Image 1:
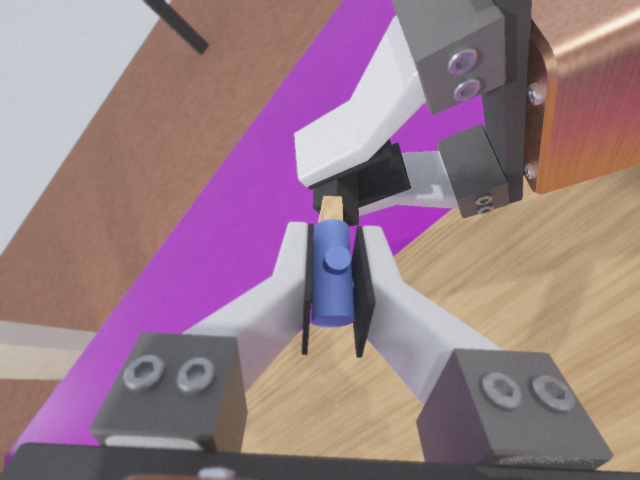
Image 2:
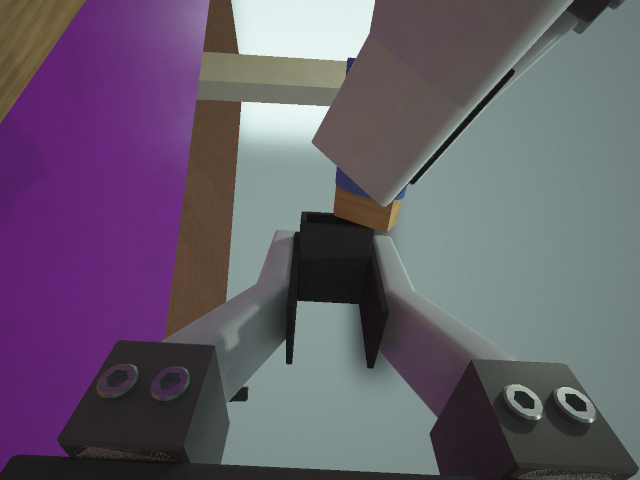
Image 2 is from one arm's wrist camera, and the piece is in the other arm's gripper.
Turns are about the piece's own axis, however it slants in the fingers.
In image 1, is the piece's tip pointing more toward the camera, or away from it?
Away

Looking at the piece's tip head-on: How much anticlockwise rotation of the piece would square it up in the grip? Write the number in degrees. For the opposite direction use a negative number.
-2.7
